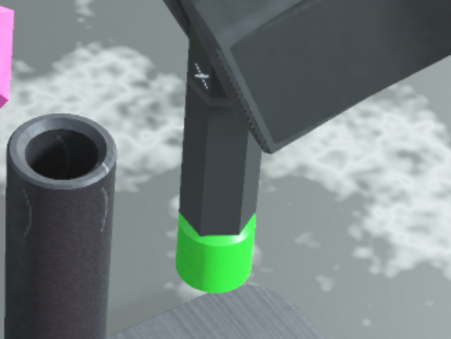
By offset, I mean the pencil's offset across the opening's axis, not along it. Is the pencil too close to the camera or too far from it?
Too close

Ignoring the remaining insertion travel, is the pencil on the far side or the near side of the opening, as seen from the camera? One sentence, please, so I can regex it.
It is on the near side.

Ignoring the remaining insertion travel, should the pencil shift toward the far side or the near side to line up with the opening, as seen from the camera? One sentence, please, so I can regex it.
It should shift toward the far side.

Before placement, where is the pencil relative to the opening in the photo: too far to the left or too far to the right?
It's too far to the right.

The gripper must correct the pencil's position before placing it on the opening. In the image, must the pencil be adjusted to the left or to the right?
To the left

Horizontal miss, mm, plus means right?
18.6 mm
